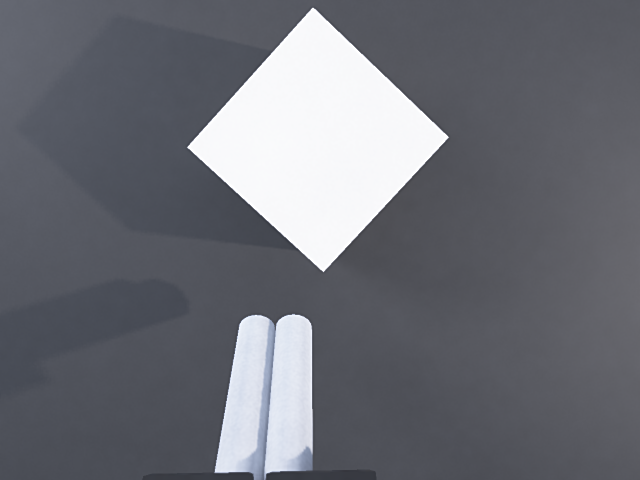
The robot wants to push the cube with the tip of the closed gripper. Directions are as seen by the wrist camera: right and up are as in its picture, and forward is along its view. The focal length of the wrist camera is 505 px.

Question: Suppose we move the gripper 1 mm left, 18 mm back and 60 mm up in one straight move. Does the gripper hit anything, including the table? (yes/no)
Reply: yes

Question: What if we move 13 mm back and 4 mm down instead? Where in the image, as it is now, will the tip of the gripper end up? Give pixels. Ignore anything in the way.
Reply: (272, 355)

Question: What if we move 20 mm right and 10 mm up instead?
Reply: (355, 288)

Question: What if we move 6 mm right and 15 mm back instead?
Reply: (295, 338)
